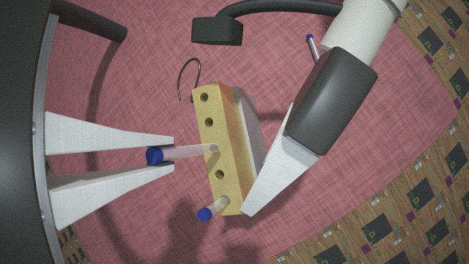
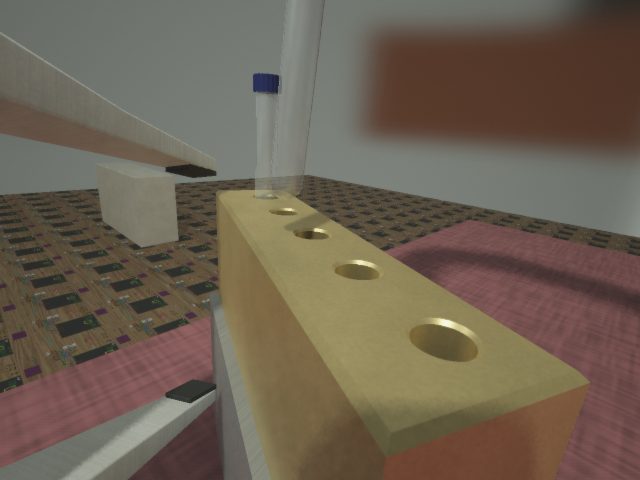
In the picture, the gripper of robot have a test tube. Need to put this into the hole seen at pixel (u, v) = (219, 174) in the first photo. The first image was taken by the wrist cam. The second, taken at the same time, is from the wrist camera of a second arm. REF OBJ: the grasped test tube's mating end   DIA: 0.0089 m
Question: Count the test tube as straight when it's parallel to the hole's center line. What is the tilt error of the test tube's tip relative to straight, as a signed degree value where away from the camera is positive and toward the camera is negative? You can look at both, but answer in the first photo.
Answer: -4.6°

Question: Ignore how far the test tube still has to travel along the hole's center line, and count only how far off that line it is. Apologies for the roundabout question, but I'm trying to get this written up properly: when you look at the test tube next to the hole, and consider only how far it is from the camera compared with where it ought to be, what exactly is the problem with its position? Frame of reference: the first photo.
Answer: It's too close to the camera

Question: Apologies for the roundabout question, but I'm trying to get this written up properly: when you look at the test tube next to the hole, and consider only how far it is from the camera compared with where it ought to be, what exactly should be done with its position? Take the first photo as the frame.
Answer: Move it farther from the camera

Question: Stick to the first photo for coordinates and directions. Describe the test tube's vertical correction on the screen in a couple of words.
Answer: Move it down

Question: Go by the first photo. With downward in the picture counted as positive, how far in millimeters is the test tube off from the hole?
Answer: -27.2 mm
